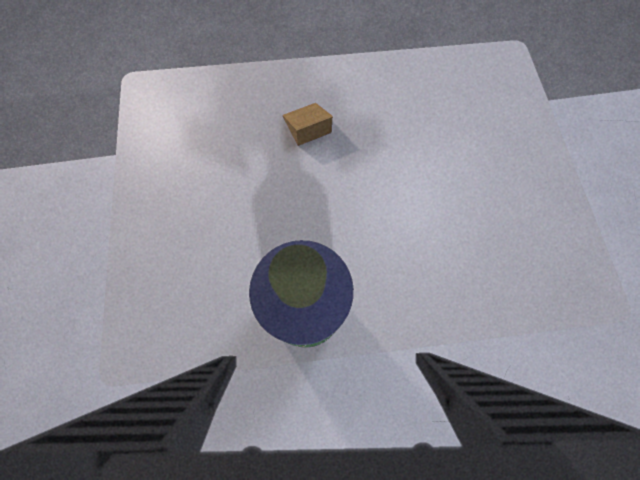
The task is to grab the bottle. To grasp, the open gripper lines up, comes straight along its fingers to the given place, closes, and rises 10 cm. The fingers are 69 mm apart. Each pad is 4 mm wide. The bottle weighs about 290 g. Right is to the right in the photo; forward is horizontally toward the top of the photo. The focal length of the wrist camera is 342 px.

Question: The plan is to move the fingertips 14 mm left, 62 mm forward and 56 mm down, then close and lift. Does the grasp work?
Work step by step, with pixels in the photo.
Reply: Open fingertips: (240, 249) and (356, 247)
Their height above the table: 125 mm
Way in: clear.
The fingers overlap it by 39 mm from their tips.
Width at the pads: 24 mm
Once gripped, the pads press on it head-on.
Weight: about 290 g
Center of mass: (303, 300)
The pads can hold that.
Answer: Yes
